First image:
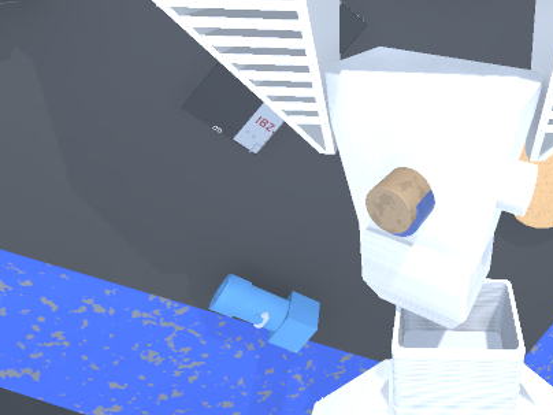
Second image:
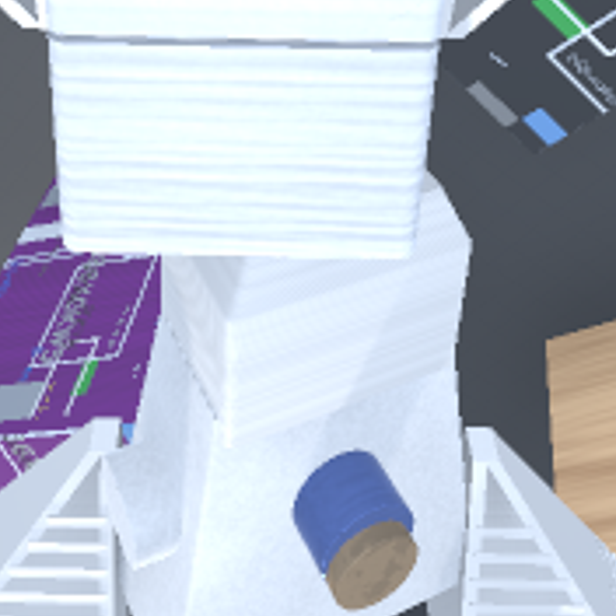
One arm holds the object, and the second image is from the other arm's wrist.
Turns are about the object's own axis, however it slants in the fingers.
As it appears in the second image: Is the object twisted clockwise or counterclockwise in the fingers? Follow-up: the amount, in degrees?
25.1° counterclockwise
